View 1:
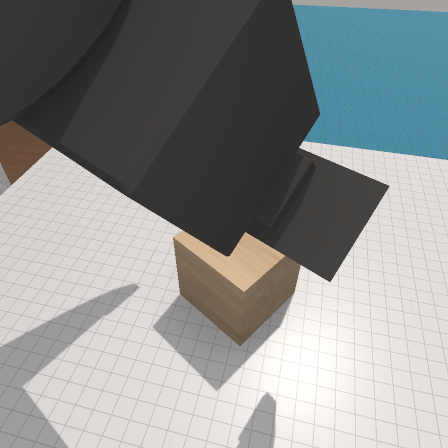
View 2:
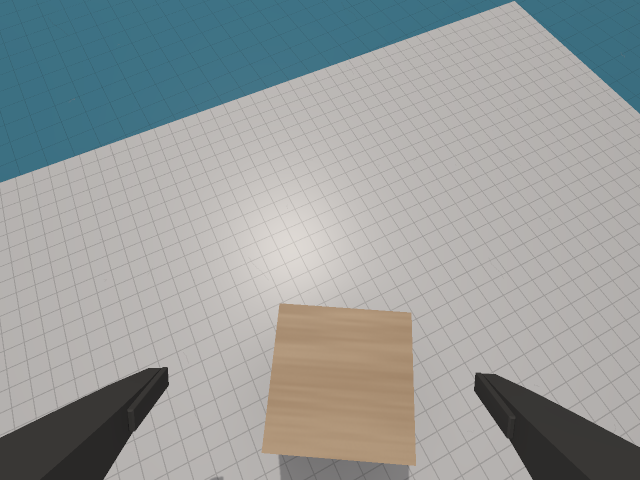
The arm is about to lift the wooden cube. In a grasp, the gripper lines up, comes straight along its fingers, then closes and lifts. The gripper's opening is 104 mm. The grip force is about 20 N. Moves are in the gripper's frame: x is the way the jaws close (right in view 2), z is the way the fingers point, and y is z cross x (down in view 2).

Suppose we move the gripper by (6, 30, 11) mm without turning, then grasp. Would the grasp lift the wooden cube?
Yes.
